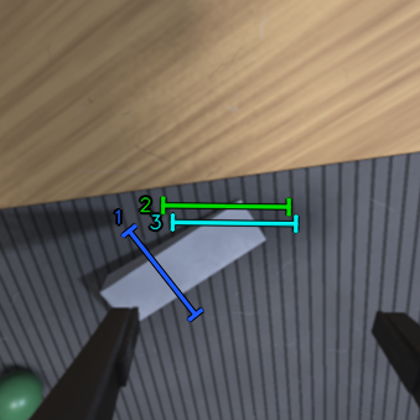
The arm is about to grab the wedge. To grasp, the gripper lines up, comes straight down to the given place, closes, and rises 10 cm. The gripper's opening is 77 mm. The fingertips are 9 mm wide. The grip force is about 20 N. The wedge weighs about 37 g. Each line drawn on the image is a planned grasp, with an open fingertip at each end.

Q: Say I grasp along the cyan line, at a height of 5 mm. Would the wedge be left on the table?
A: Yes
